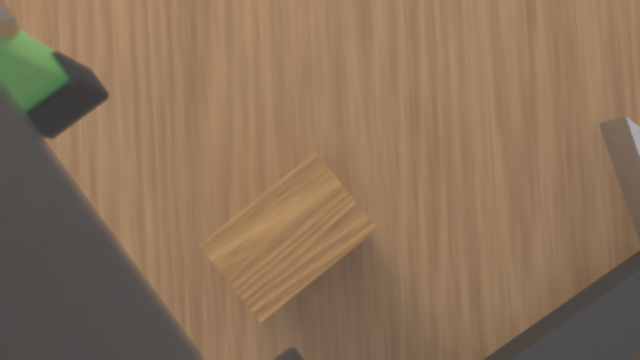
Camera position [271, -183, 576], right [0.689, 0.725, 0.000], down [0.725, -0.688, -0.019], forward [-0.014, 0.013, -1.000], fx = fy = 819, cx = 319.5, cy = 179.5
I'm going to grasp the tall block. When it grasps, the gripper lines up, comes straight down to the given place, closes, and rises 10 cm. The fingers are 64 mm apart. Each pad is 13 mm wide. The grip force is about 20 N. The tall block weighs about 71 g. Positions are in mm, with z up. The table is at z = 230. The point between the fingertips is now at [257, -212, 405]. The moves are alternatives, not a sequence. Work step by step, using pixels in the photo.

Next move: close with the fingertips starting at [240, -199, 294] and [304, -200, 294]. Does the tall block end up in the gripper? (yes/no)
Open fingertips: [224, 162] and [349, 299]
Their height above the table: 64 mm
Way in: clear.
The fingers overlap it by 8 mm from their tips.
Width at the pads: 33 mm
Once gripped, the pads press on it head-on.
Weight: about 71 g
Center of mass: [292, 232], 1 mm horizontally from the middle of where it's gripped
The pads can hold that.
Answer: yes

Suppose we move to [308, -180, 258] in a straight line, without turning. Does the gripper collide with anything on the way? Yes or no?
Path of the gripper's tip: [171, 242] to [389, 259]
Height above the table: 175 mm to 28 mm
After 112 mm, a finger hits the tall block at [271, 187].
Answer: Yes

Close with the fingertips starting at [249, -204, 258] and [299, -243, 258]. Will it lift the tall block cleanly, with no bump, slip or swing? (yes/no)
Open fingertips: [239, 190] and [255, 355]
Their height above the table: 28 mm
Way in: clear.
The fingers overlap it by 43 mm from their tips.
They meet a corner or a slope.
That's too steep for friction to hold.
Answer: no

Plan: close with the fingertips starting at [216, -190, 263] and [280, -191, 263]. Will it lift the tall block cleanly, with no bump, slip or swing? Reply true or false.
Open fingertips: [206, 102] and [318, 226]
Their height above the table: 33 mm
Way in: a finger hits the tall block at [348, 230].
Answer: false

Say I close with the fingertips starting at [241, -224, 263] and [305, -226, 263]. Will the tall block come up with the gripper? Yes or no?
Open fingertips: [187, 212] and [298, 338]
Their height above the table: 33 mm
Way in: clear.
The fingers overlap it by 39 mm from their tips.
Width at the pads: 32 mm
Once gripped, the pads press on it head-on.
Weight: about 71 g
Center of mass: [292, 232], 24 mm horizontally from the middle of where it's gripped
The pads can hold that.
Answer: Yes

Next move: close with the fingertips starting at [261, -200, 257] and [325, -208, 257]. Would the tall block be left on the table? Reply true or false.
Open fingertips: [269, 206] and [366, 339]
Their height above the table: 27 mm
Way in: a finger hits the tall block at [237, 214].
Answer: true
